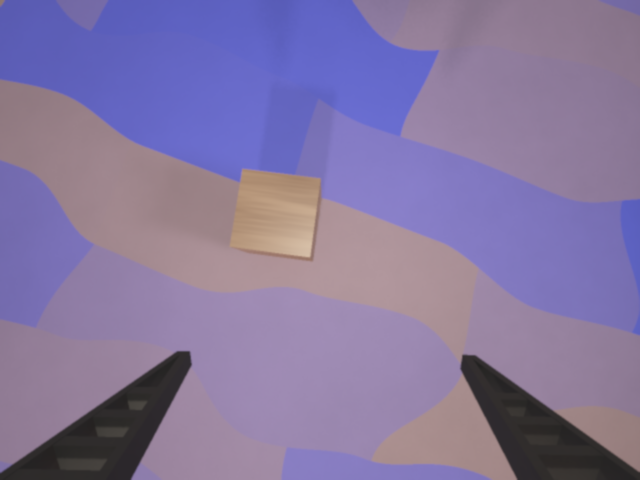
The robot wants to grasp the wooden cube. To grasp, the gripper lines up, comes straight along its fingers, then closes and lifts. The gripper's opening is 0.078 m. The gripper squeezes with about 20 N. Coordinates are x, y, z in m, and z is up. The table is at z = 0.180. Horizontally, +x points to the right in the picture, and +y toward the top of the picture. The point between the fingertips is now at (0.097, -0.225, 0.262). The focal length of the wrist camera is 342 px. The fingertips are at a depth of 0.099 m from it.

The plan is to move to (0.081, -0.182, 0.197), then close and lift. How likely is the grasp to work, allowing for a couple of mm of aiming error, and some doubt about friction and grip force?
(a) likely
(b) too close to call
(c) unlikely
a

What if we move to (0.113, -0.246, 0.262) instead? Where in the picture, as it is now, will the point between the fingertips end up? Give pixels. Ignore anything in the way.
(384, 440)

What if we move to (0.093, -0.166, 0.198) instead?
(318, 207)

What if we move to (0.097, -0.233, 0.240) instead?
(325, 370)

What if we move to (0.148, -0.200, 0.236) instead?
(462, 274)

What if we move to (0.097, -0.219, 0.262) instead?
(324, 339)

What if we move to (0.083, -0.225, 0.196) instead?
(296, 327)

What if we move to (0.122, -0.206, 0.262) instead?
(410, 295)

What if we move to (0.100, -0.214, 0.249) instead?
(333, 317)
